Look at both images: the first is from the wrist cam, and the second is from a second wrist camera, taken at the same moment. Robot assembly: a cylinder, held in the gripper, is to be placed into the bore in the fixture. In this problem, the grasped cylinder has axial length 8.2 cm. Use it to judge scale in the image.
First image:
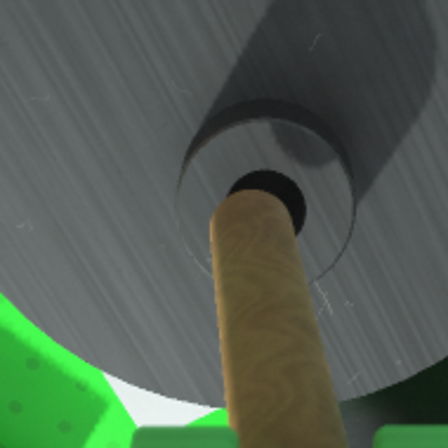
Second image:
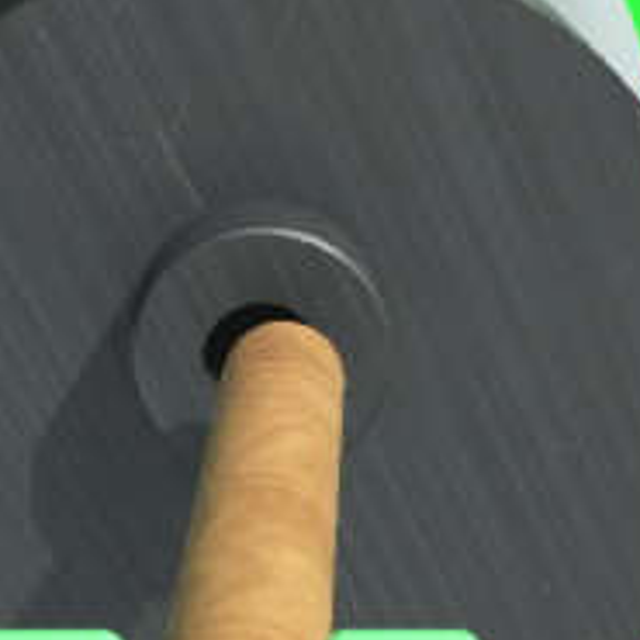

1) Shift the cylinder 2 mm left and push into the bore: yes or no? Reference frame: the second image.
No. Tilt the cylinder's back end 5.2° right, pivoting on its tip. Then make that move, and push it straight in.
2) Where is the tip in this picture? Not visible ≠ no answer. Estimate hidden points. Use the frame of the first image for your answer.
[251, 230]
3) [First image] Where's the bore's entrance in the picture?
[265, 210]
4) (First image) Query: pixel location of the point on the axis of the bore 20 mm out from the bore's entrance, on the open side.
[261, 265]
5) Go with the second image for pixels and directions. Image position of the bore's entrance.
[261, 361]
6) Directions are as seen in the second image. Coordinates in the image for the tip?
[283, 381]
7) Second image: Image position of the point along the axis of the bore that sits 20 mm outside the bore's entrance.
[270, 440]
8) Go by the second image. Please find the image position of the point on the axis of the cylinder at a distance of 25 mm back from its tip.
[268, 488]
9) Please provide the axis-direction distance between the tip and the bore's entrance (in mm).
7 mm
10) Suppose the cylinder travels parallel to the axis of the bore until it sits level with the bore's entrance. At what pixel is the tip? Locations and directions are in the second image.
[279, 356]
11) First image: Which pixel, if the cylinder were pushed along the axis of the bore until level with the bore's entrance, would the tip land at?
[252, 213]
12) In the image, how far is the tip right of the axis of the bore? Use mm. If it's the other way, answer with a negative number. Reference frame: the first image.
-2
